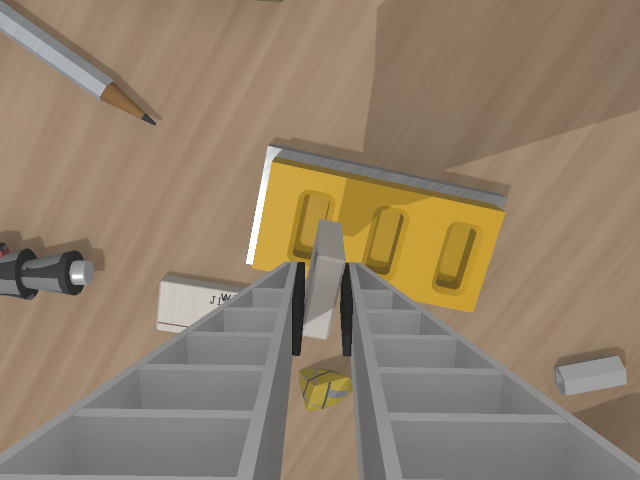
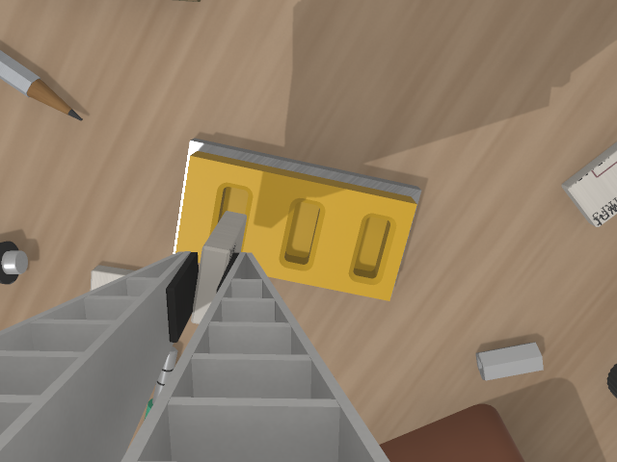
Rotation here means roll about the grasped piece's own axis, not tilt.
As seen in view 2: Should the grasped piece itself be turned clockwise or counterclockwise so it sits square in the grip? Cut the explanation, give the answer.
Counterclockwise

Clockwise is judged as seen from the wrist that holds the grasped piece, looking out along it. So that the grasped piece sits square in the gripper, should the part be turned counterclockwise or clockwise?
Counterclockwise

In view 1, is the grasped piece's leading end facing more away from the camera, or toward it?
Away

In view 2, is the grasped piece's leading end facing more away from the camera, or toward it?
Away

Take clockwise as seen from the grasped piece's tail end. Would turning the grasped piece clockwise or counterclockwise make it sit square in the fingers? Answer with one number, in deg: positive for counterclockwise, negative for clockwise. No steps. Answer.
11
